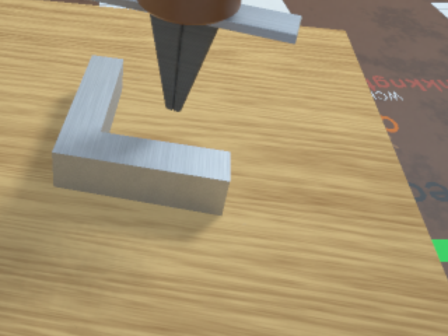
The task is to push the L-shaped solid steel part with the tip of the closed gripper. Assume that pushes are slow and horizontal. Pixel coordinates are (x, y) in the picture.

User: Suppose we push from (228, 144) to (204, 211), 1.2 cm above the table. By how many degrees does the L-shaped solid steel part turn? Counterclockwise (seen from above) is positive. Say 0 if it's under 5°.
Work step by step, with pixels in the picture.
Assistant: In the picture, it goes mostly down.
The center of mass is at (118, 139).
The push's line passes right of the center of mass.
Pushing down, right of the center of mass, turns it clockwise.
Answer: -24
